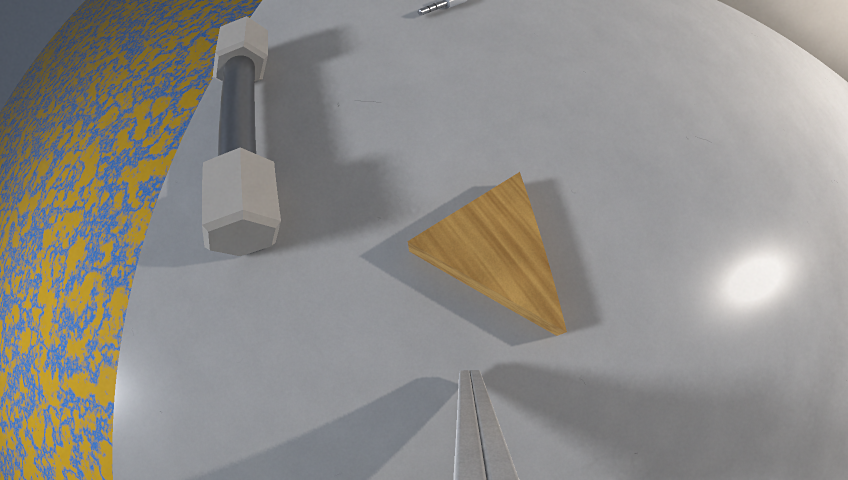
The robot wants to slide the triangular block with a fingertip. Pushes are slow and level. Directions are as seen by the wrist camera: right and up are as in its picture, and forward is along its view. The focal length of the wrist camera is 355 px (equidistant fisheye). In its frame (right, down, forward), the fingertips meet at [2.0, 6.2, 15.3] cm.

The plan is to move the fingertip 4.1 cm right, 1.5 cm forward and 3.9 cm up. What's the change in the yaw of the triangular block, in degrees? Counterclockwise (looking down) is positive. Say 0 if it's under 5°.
25

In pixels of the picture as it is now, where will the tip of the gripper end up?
[547, 285]
